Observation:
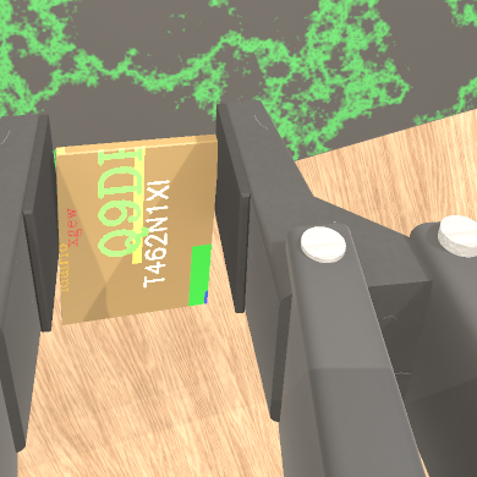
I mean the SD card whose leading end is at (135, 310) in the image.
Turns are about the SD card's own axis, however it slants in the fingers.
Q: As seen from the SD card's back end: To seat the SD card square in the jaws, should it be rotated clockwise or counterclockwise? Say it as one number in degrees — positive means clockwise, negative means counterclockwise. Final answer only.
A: 7

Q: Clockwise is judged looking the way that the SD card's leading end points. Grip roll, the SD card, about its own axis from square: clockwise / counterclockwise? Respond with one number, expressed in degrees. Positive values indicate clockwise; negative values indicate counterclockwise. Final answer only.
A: -7

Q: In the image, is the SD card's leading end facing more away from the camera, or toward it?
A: away
